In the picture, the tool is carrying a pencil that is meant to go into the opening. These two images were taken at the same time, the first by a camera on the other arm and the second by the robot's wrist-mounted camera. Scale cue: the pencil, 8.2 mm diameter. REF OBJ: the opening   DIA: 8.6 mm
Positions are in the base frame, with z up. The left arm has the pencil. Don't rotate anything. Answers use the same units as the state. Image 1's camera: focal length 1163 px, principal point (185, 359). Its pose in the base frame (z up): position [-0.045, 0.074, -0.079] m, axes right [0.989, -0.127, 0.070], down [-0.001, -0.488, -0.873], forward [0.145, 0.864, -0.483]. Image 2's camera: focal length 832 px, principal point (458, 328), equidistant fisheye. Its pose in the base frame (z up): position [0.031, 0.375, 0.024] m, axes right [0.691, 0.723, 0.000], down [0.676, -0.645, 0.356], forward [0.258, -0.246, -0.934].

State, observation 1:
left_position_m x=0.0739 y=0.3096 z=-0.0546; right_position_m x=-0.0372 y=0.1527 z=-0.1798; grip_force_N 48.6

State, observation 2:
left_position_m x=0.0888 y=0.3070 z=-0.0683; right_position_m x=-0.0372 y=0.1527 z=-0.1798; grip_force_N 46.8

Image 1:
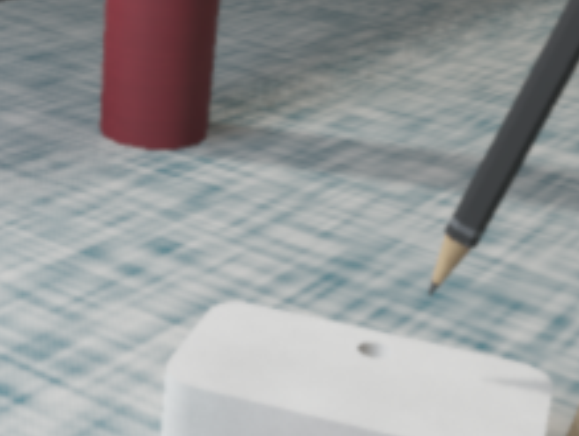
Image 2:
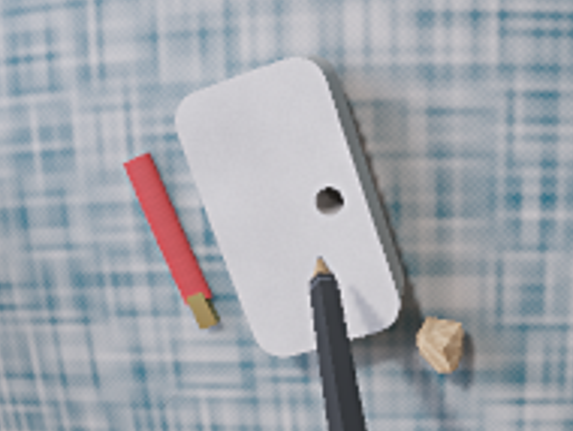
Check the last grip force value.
46.8 N
